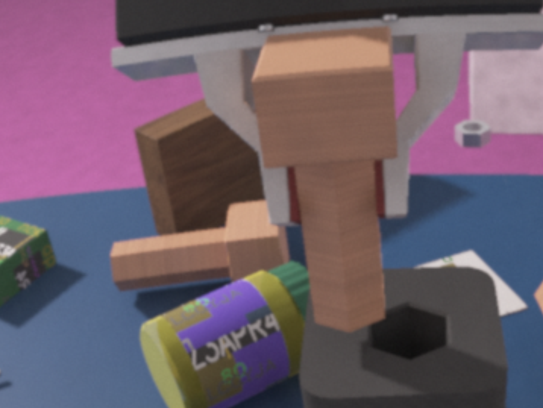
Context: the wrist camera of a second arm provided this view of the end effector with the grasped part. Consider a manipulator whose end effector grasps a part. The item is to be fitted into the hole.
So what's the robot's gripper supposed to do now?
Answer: Shift the part 18.1 mm right and 1.6 mm away from the camera. Then slide it straight in.
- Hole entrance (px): (409,329)
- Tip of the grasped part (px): (350,308)
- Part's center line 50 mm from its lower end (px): (335,164)
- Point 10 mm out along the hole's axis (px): (408,304)
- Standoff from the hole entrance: 11.4 mm
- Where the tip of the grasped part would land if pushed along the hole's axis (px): (352,336)
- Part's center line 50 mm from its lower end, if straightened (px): (337,166)
